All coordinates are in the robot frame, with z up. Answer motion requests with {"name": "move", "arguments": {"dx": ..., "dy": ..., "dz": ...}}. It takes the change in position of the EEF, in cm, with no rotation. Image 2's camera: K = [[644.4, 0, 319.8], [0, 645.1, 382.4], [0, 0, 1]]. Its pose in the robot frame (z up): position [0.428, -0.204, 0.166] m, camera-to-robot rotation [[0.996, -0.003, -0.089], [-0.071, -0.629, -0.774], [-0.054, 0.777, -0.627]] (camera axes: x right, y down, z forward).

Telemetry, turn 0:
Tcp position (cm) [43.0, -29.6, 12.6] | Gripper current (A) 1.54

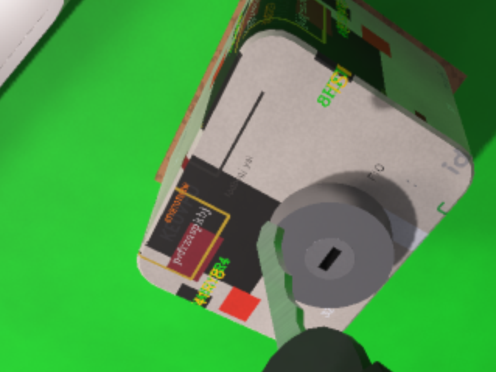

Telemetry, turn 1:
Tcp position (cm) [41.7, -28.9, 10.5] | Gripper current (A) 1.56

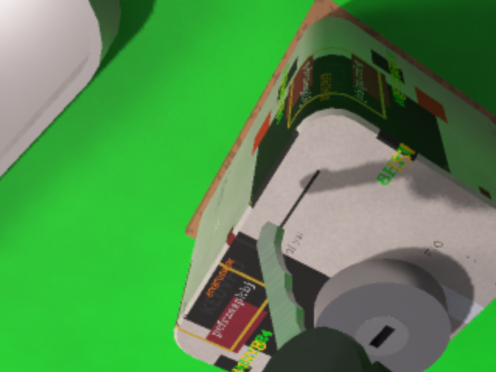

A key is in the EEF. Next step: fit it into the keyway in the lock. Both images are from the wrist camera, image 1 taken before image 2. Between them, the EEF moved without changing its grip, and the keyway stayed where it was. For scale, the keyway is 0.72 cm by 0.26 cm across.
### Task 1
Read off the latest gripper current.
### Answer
1.56 A

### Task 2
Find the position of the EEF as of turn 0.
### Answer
[43.0, -29.6, 12.6]
